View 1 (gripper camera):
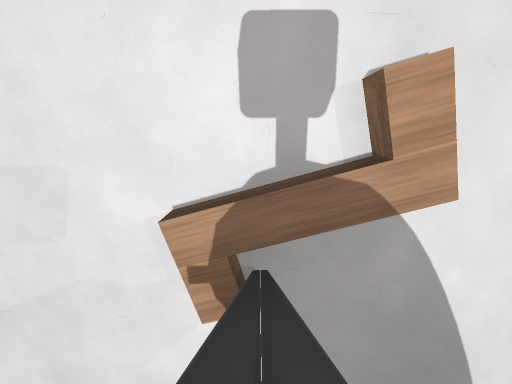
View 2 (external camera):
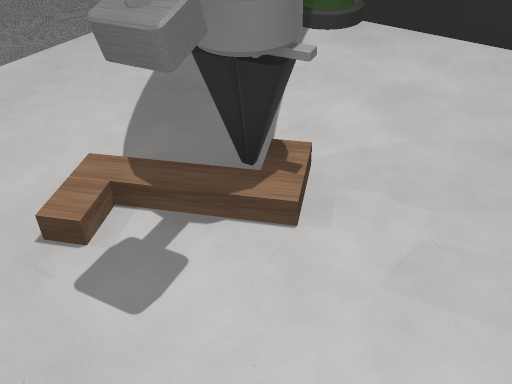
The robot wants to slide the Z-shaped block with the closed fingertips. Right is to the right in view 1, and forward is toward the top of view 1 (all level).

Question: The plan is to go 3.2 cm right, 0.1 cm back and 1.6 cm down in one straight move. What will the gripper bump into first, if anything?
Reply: The table
